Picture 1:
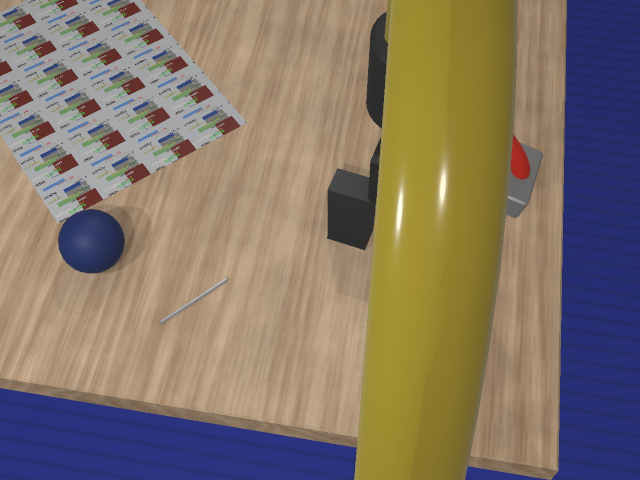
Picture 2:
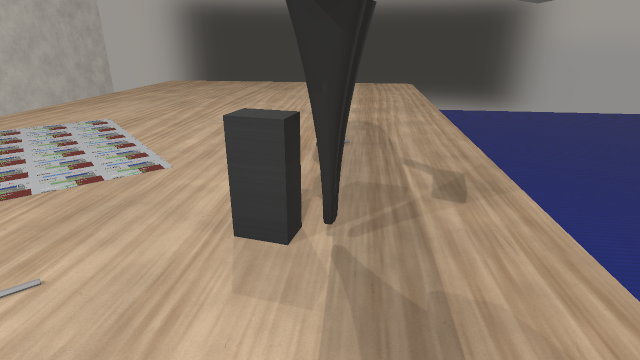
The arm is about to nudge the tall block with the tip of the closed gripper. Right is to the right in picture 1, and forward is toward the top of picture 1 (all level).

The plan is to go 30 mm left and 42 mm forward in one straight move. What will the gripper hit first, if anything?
The tall block
